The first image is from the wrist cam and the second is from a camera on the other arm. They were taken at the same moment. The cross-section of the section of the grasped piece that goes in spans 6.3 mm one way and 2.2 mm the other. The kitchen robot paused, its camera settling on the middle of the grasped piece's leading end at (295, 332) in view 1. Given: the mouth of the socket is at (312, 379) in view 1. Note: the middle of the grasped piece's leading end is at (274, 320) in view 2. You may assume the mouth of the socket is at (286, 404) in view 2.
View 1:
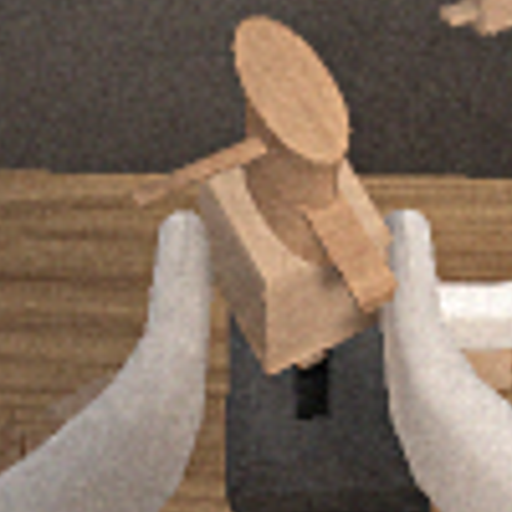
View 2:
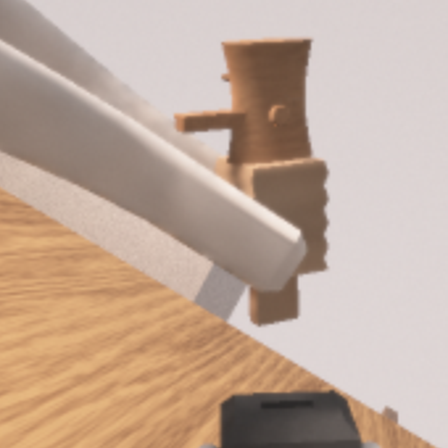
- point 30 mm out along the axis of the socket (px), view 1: (275, 199)
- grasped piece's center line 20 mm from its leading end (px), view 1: (292, 204)
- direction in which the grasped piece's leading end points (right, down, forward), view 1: [-0.02, 0.49, 0.87]
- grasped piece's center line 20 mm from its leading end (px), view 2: (270, 166)
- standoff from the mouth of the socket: 12 mm
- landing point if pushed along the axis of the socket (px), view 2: (276, 404)
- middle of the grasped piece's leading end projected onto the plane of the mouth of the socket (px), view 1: (308, 394)
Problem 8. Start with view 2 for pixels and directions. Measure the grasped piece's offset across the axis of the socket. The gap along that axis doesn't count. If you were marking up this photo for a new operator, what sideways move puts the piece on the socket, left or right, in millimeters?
Right, 1 mm
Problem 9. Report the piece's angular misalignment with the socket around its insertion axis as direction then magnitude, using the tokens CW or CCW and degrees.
CCW 27
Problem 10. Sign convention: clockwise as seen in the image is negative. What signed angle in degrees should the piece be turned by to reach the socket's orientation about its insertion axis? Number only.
-27
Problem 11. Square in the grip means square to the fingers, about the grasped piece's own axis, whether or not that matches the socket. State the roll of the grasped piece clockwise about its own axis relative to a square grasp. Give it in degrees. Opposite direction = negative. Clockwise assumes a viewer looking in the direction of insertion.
-27
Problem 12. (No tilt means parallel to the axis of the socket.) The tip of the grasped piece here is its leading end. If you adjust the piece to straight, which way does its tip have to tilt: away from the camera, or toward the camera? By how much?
Toward the camera, 5 degrees
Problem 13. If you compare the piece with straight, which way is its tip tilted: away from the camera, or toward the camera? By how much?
Away from the camera, 5 degrees
